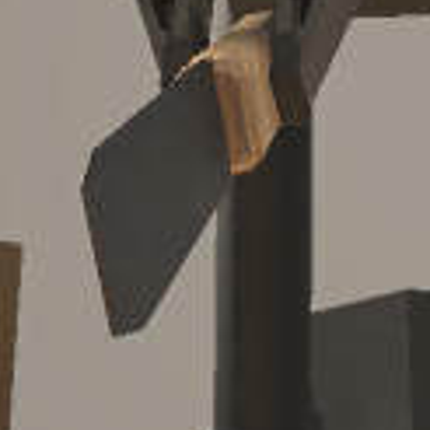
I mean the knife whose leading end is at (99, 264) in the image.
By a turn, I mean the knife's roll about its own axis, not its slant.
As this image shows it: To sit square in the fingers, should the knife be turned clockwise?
Yes
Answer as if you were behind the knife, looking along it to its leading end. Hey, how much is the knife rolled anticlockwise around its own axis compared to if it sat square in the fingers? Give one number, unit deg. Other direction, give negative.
-6
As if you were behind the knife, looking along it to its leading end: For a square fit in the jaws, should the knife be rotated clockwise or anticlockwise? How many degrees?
Anticlockwise, 6°
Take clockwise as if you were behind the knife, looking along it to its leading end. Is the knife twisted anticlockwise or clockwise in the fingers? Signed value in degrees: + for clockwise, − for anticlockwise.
6
